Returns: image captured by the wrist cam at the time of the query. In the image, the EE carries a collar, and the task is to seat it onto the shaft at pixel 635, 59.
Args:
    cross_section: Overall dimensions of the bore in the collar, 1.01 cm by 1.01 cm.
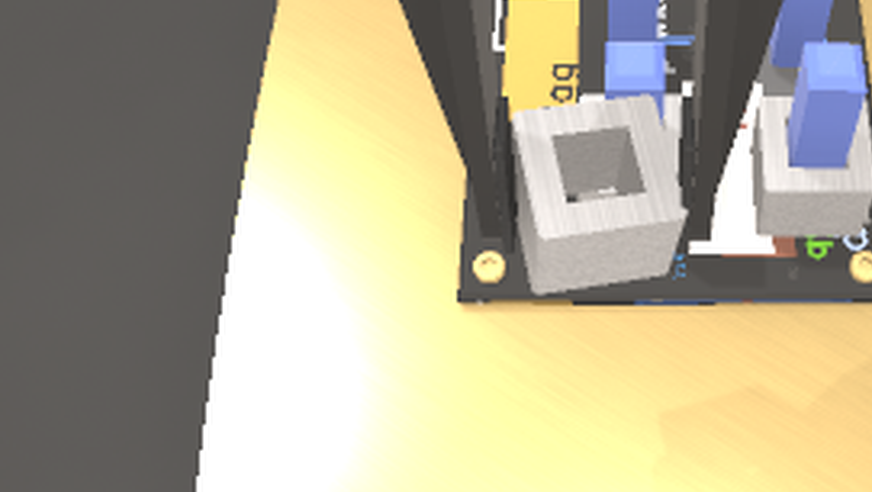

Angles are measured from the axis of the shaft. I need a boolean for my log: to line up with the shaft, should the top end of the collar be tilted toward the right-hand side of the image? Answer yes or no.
no
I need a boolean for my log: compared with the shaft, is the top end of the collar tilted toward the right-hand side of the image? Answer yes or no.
yes
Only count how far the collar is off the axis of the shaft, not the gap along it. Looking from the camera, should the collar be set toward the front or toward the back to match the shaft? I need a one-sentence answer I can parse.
It should be set toward the back.
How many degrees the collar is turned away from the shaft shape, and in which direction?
13° counterclockwise
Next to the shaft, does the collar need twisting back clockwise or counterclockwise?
clockwise
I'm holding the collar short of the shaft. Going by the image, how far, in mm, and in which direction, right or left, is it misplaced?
7.2 mm, left
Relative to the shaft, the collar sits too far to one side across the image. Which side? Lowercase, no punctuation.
left
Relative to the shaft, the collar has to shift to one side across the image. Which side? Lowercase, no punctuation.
right
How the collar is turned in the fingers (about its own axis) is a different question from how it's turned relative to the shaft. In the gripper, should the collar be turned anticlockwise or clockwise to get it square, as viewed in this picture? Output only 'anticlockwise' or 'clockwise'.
clockwise
